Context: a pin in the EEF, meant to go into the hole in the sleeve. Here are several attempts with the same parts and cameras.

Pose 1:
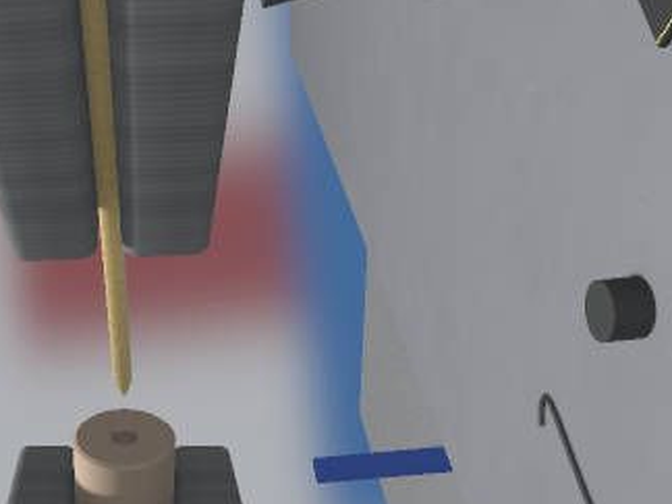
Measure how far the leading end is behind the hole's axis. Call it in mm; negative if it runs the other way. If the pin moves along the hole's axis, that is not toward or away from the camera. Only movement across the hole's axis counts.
1
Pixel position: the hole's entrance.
(124, 435)
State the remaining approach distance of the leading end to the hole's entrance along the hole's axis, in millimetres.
5 mm

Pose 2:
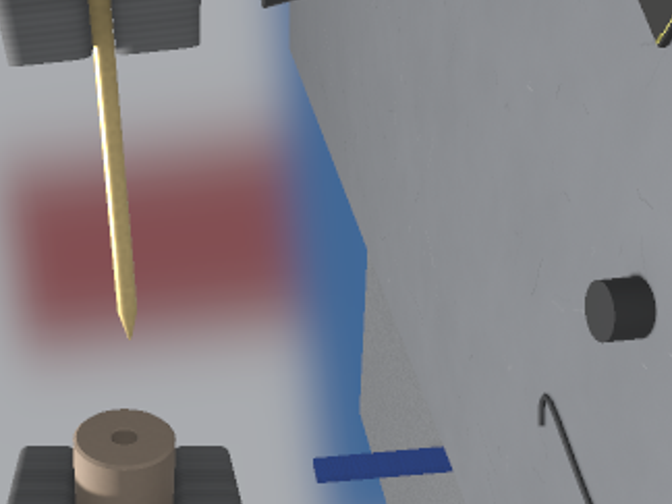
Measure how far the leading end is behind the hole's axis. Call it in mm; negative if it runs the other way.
-3
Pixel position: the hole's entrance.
(124, 435)
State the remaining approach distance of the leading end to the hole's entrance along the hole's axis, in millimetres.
16 mm

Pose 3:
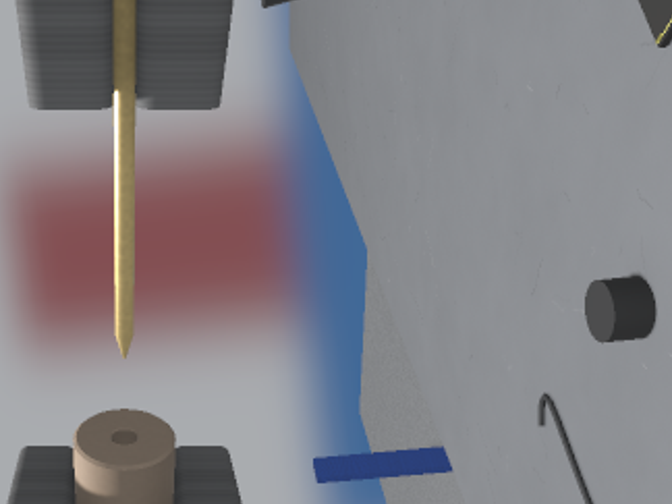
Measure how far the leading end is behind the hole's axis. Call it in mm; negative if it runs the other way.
0
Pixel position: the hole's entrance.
(124, 435)
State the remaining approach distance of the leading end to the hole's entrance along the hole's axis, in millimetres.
11 mm

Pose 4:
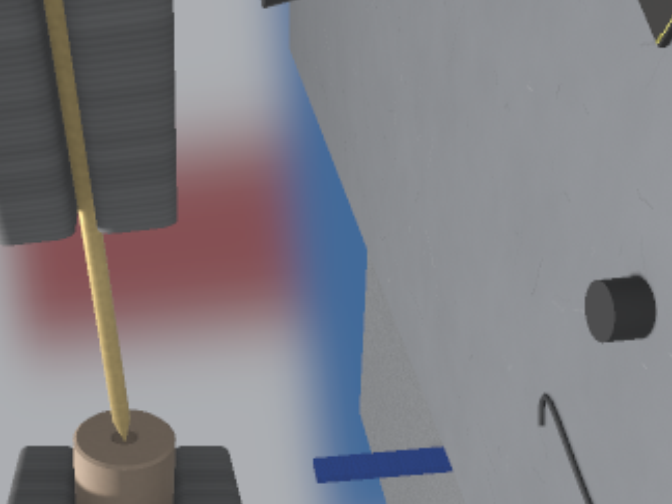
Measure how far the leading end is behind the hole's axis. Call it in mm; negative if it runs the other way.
-1
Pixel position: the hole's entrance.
(124, 435)
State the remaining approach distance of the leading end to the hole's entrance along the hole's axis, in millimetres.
0 mm

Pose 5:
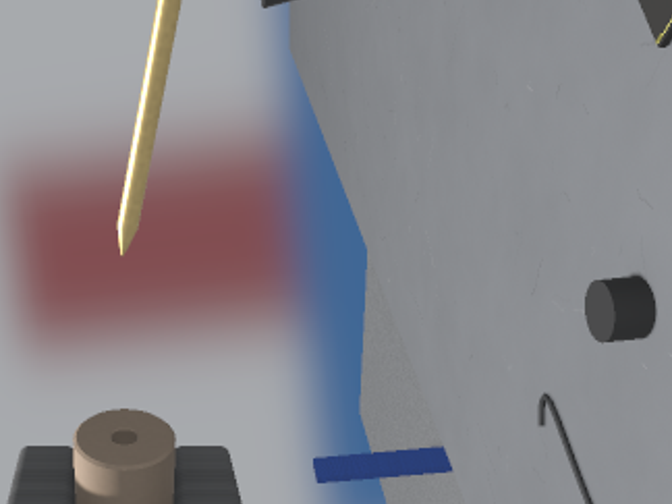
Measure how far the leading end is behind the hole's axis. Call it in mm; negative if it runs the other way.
-3
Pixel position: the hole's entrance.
(124, 435)
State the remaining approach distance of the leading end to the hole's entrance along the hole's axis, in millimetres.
26 mm

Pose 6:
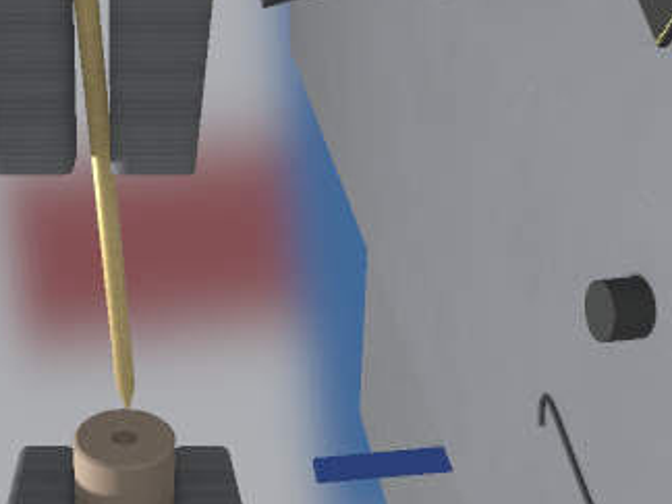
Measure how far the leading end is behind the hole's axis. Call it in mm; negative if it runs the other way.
-3
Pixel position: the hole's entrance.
(124, 435)
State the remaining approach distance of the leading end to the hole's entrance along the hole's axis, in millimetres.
6 mm
